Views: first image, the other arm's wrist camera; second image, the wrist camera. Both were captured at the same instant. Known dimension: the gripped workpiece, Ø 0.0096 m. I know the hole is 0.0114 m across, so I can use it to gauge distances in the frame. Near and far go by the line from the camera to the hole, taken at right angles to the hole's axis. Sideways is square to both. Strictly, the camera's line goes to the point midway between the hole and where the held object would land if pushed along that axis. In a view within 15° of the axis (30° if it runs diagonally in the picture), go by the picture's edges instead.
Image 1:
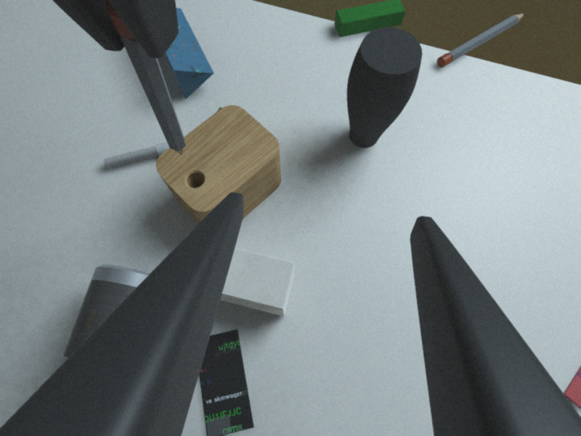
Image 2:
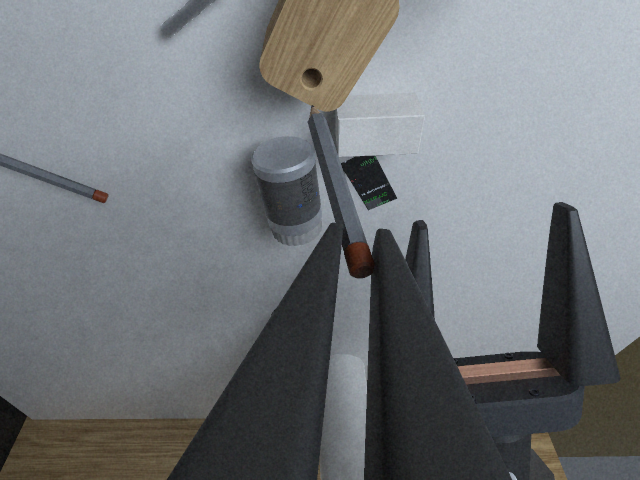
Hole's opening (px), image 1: [194, 179]
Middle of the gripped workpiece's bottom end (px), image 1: [181, 153]
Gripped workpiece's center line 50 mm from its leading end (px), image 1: [163, 107]
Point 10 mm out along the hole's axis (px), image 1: [191, 172]
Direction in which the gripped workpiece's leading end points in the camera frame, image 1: [-0.12, 0.25, 0.96]
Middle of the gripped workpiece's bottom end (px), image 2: [312, 105]
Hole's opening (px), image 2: [311, 79]
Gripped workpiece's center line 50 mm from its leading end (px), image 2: [330, 166]
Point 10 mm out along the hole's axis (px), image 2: [311, 86]
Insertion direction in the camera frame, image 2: [-0.03, -0.72, 0.69]
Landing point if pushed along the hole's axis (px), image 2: [311, 79]
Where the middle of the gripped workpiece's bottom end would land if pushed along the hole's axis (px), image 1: [194, 179]

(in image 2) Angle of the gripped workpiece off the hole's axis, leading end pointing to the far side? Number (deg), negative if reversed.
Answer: -5

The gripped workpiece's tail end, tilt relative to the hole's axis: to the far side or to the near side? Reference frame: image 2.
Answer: Far side

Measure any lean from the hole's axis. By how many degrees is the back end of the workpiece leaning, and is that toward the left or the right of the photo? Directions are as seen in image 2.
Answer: 9°, toward the right.

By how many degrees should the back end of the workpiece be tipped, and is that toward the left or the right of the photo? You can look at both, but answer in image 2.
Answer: 9°, toward the left.
